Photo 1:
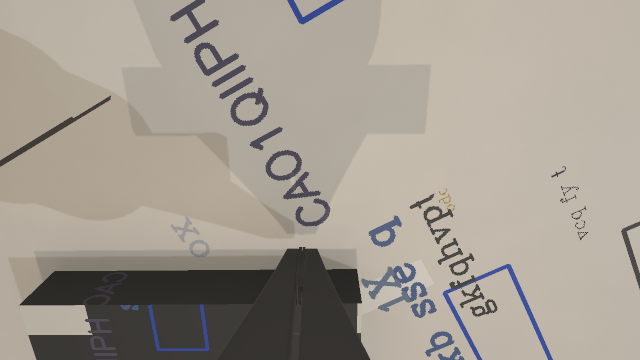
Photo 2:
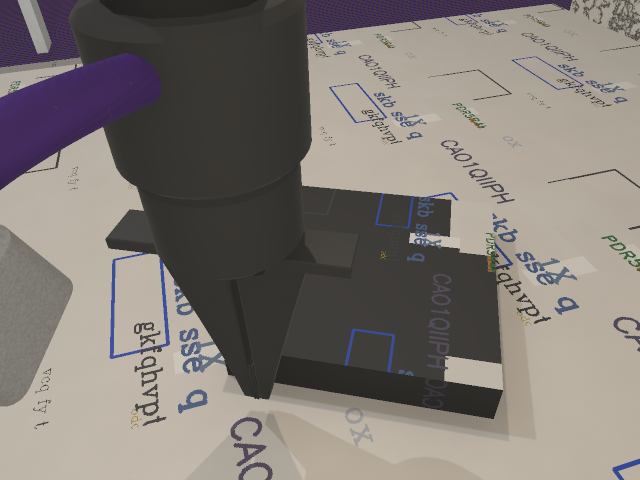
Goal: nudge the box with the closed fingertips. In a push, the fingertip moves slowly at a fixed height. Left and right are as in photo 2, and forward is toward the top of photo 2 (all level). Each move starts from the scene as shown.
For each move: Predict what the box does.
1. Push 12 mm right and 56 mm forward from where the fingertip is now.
It slides, and turns clockwise by about 10° (seen from above).
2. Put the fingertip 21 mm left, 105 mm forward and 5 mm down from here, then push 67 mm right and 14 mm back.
It slides along with almost no turn.
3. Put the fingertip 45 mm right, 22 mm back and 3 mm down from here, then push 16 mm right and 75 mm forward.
It slides along with almost no turn.
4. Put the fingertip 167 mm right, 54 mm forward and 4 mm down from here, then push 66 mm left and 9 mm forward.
It slides, and turns clockwise by about 5° (seen from above).
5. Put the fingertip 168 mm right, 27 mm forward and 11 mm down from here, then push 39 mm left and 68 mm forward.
It slides, and turns counterclockwise by about 15° (seen from above).
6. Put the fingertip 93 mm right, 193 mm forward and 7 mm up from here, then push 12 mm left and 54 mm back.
It slides along with almost no turn.
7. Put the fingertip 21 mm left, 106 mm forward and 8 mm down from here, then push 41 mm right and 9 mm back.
It slides along with almost no turn.
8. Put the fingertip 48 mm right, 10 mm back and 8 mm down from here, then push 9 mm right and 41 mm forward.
It slides along with almost no turn.
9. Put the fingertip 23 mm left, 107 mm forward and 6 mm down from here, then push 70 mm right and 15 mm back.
It slides along with almost no turn.
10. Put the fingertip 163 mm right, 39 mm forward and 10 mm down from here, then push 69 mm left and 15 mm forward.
It slides, and turns clockwise by about 10° (seen from above).
